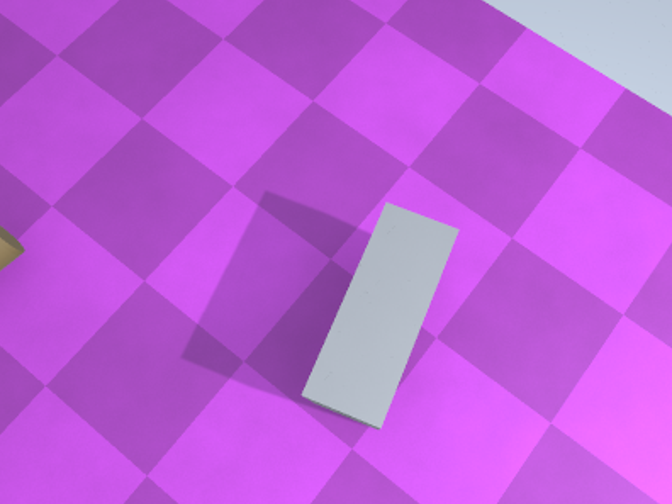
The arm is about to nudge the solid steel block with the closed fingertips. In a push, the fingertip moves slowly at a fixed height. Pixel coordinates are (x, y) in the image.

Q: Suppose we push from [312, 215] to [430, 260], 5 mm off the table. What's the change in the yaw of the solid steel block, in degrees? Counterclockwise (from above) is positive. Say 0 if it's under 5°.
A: -47
